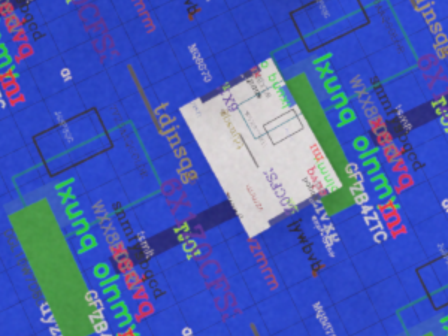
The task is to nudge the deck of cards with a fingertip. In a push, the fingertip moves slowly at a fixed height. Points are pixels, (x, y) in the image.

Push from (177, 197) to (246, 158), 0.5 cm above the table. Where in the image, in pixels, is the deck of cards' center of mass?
(262, 147)

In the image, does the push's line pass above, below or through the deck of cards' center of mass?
Through it

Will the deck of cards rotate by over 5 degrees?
No
